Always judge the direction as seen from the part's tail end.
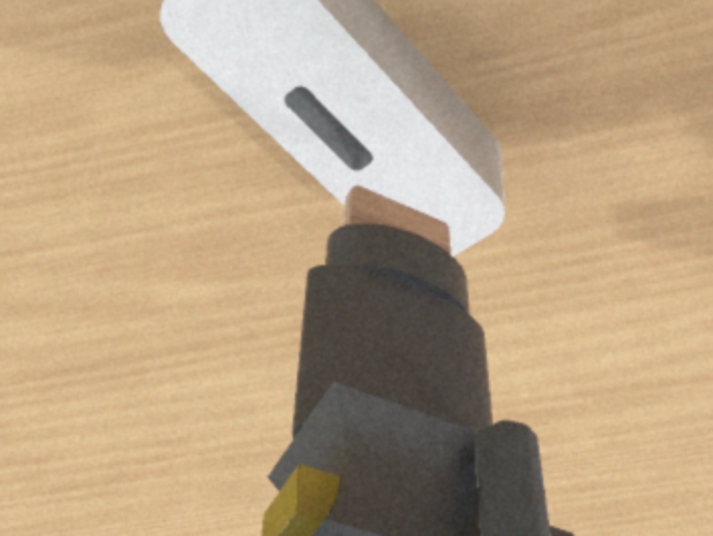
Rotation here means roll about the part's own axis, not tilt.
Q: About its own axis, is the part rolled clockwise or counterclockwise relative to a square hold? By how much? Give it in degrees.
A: 26° counterclockwise
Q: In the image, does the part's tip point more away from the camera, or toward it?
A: Away
